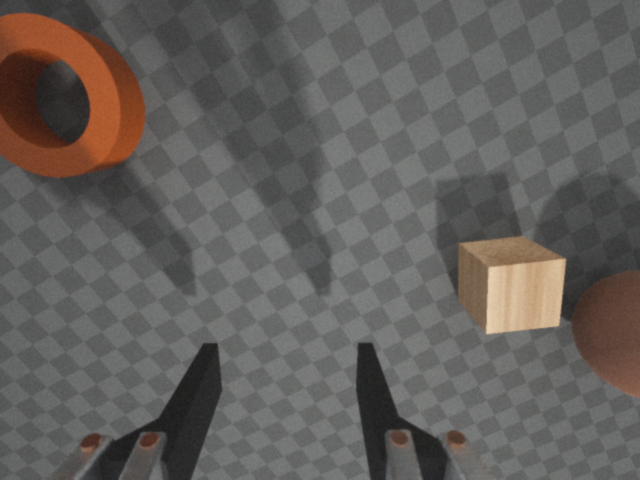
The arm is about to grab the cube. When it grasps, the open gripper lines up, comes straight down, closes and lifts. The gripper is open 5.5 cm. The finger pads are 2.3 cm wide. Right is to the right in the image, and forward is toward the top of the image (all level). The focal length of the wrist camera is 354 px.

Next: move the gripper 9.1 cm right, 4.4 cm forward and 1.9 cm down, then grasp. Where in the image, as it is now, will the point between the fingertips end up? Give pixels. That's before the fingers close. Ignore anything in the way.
(505, 248)

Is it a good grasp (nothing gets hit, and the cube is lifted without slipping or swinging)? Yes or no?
Yes

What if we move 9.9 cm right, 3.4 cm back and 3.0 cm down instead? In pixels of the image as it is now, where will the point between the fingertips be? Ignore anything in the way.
(486, 383)

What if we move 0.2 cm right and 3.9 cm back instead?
(294, 442)

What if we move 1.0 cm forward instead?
(288, 345)

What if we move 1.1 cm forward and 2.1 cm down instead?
(291, 315)

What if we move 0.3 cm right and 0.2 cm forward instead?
(295, 362)

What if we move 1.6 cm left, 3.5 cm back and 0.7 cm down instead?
(255, 422)

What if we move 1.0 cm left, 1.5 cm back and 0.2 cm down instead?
(266, 393)
